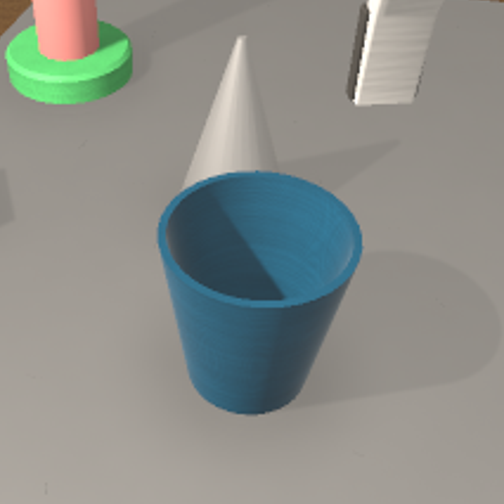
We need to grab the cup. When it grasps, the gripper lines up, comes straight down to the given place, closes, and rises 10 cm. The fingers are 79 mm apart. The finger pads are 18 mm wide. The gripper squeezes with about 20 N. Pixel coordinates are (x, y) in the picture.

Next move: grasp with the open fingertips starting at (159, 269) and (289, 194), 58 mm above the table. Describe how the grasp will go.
A finger hits the cup on the way in.
